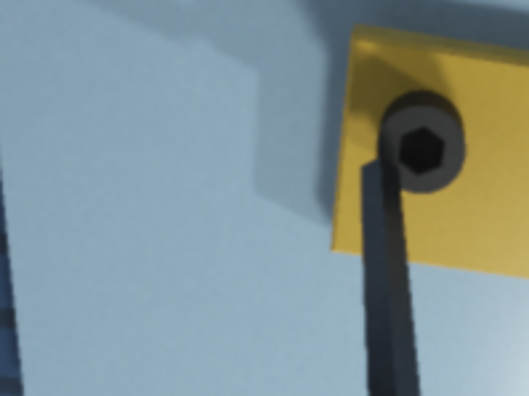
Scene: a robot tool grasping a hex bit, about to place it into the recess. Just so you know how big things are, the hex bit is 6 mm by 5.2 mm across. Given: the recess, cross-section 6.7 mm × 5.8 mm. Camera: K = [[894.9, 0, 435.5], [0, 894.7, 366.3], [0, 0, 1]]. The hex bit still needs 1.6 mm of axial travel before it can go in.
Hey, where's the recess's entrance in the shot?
(421, 151)
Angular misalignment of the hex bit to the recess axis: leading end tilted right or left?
Left
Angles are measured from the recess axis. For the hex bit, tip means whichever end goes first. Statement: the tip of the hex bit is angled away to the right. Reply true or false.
false
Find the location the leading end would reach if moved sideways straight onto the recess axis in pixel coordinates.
(420, 155)
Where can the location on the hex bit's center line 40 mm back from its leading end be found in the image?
(392, 378)
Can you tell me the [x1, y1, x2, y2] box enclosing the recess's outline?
[398, 127, 443, 173]
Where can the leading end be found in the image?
(379, 175)
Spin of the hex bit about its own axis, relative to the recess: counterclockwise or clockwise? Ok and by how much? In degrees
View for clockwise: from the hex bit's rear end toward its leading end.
Counterclockwise, 5.1°
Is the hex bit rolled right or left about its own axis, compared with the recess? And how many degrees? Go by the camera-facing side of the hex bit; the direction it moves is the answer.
Left, 5.1°
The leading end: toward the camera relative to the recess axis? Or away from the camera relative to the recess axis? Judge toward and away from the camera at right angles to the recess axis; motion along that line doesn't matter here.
Away
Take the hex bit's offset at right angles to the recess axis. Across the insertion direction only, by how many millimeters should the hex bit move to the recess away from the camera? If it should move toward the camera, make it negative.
-3.5 mm
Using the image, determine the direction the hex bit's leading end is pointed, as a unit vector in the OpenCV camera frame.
[-0.08, -0.67, 0.73]
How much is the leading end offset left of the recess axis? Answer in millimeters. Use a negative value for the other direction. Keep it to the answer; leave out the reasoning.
5.3
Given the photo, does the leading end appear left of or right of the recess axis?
Left
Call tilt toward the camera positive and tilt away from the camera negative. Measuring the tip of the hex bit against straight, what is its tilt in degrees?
+10.6°
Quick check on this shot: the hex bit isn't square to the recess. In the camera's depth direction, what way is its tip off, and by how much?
Toward the camera, 10.6°
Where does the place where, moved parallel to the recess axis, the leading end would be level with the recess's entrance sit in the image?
(379, 171)
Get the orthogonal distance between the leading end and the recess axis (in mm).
6.3 mm
